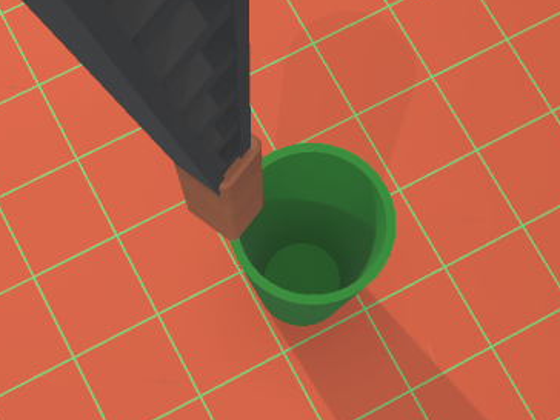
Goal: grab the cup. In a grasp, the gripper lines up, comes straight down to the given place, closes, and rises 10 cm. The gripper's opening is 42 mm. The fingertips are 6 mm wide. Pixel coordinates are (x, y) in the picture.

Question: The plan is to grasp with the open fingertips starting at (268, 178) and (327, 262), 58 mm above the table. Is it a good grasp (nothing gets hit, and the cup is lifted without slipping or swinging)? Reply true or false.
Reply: true
